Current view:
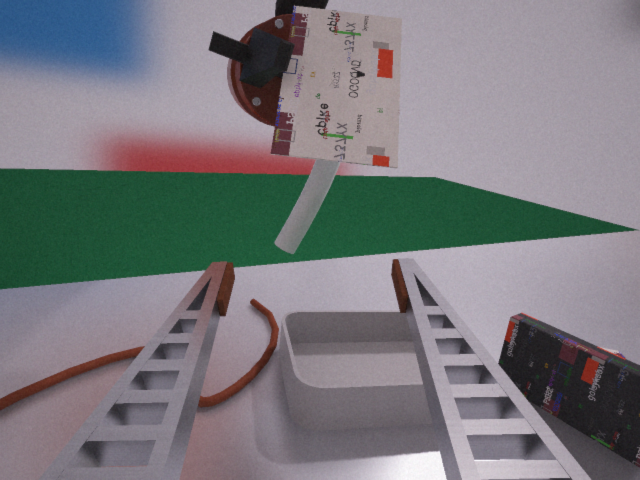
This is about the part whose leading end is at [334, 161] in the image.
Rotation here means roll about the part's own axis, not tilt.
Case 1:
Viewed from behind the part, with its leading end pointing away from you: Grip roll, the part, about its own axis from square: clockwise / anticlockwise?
clockwise
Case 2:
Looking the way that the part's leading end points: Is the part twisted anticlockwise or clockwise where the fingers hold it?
clockwise
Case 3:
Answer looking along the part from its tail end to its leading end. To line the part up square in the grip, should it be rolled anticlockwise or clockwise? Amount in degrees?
anticlockwise, 20°
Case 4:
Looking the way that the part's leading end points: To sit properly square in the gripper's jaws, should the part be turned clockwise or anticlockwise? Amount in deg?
anticlockwise, 20°
